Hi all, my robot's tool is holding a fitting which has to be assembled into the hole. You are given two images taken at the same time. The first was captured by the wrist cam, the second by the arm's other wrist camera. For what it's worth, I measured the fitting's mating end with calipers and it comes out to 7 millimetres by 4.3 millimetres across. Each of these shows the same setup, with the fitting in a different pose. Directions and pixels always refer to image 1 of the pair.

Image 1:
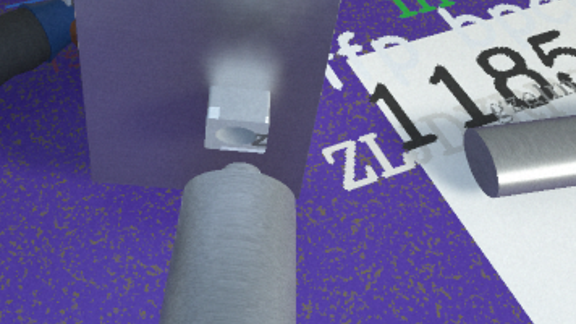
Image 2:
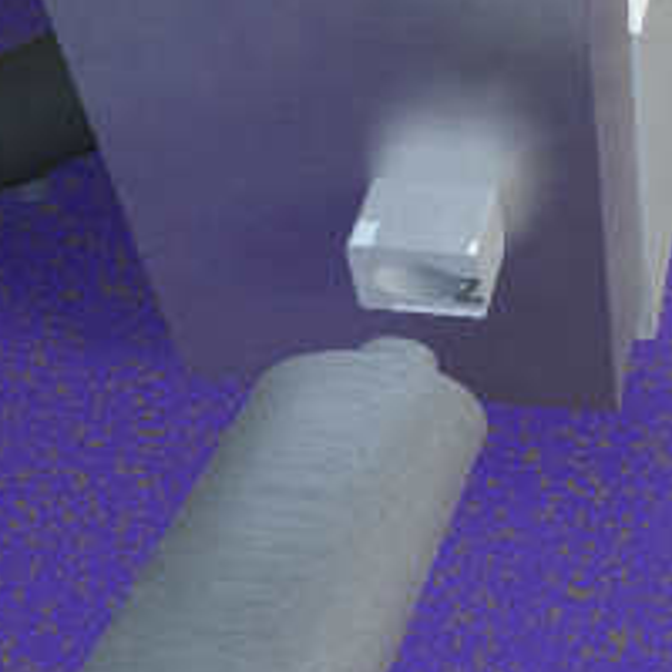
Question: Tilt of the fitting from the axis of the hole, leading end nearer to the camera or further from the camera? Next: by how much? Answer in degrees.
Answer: Further, 15 deg

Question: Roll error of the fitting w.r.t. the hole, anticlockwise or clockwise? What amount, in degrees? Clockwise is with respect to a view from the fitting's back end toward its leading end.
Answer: 0 deg
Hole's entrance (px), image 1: (236,135)
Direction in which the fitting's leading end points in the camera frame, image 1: [0.06, -0.46, 0.88]

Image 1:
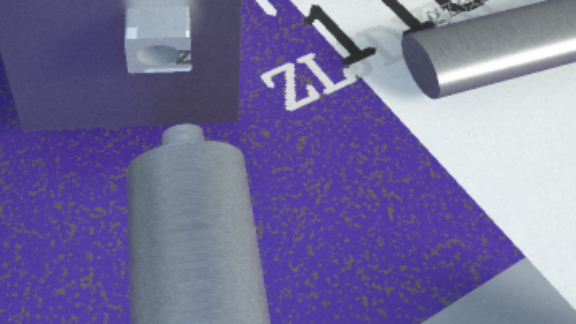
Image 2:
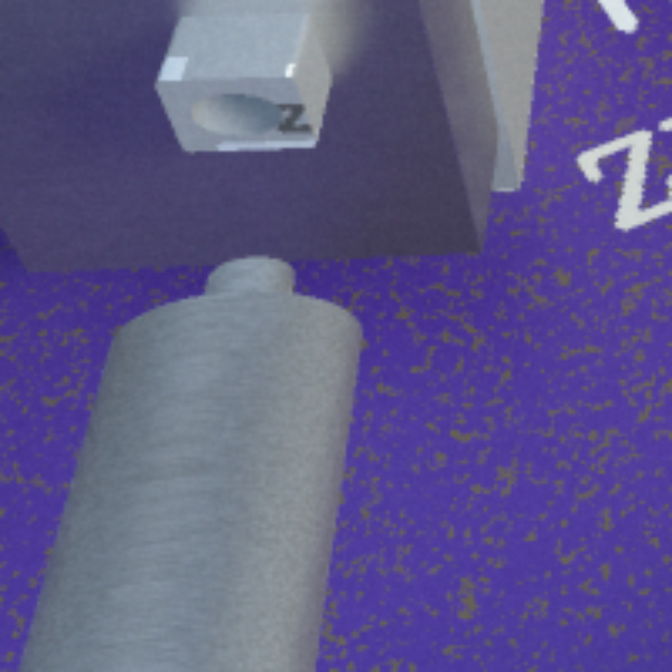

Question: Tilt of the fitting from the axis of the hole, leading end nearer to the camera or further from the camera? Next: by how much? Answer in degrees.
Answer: Further, 3 deg

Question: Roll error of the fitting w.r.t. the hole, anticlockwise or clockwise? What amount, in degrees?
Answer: Anticlockwise, 5 deg
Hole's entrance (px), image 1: (158,55)
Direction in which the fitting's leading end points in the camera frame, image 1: [-0.13, -0.66, 0.74]
